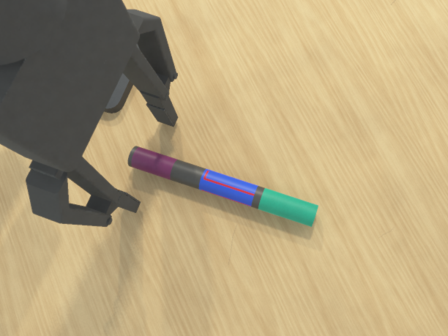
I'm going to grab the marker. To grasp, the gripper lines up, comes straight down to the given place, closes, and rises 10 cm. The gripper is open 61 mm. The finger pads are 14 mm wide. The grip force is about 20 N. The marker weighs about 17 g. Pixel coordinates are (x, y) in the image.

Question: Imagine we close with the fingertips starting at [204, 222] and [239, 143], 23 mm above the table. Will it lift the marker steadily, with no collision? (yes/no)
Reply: no
